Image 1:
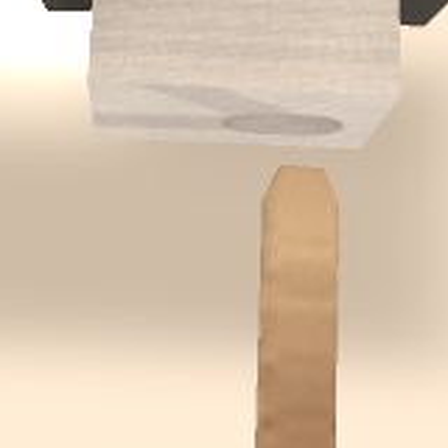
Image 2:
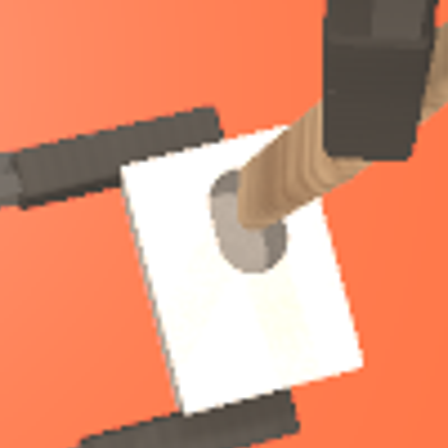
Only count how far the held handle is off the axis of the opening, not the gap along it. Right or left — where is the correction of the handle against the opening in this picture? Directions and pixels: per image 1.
Left

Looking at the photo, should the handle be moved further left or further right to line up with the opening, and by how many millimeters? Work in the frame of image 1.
Further left, 2.2 mm

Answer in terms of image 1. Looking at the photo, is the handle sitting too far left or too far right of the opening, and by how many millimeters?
Too far right, 2.2 mm

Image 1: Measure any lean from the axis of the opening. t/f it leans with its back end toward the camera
false

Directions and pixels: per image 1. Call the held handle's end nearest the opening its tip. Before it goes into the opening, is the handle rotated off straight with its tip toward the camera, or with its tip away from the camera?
It's rotated with its tip toward the camera.
